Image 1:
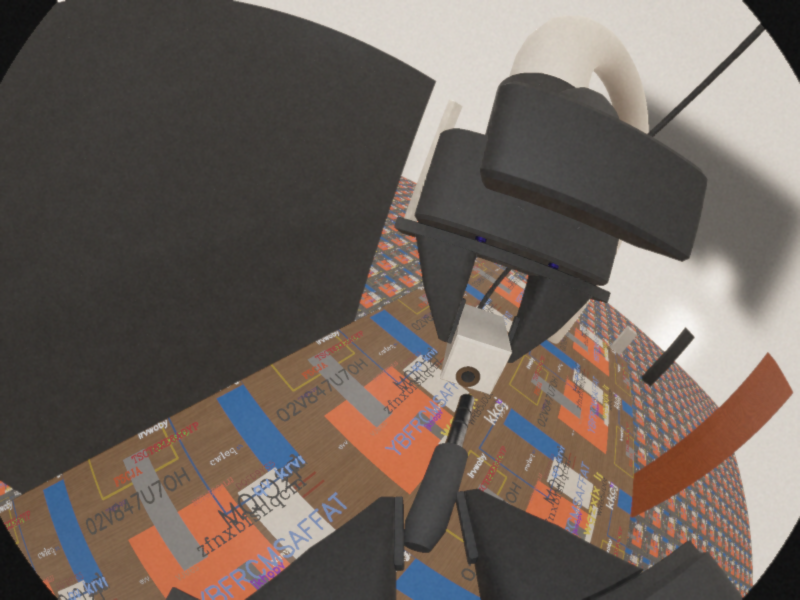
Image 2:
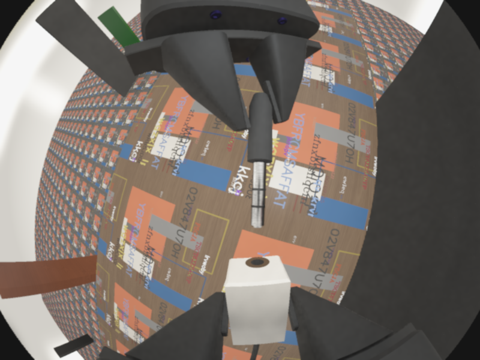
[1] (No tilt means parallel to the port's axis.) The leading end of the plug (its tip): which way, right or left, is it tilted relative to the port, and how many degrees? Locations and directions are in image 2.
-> Left, 5°
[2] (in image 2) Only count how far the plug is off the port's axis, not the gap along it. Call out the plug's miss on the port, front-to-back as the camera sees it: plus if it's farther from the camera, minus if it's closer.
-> -2.4 mm
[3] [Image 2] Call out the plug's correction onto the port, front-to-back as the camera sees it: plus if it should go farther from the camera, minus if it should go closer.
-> +2.4 mm
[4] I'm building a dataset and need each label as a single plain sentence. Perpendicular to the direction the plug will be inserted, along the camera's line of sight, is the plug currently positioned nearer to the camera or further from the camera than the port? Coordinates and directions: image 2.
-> It is positioned nearer to the camera.
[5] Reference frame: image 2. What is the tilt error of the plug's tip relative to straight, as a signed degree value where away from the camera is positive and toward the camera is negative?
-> -5°
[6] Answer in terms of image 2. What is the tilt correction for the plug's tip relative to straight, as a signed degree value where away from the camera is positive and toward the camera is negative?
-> +5°
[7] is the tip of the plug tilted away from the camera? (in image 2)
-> no
